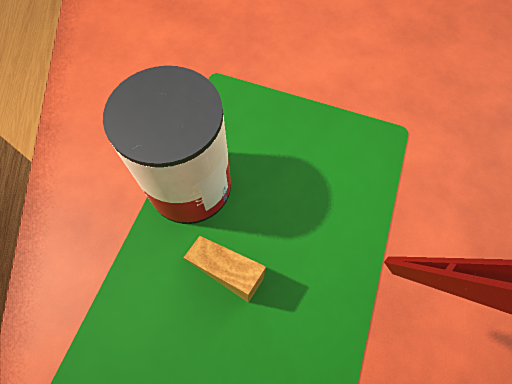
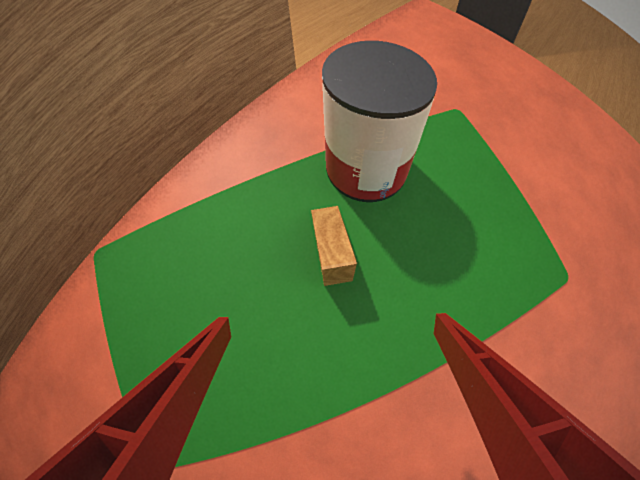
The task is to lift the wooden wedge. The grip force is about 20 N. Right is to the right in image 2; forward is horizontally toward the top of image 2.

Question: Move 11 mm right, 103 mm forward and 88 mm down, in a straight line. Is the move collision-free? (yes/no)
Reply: yes

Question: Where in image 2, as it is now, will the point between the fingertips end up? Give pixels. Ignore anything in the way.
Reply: (346, 189)

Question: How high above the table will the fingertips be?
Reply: 49 mm

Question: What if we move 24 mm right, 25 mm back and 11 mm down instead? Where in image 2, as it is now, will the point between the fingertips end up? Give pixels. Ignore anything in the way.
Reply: (399, 395)

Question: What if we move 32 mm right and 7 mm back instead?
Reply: (426, 345)

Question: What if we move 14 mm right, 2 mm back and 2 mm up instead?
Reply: (373, 332)

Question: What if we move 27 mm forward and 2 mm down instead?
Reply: (331, 255)
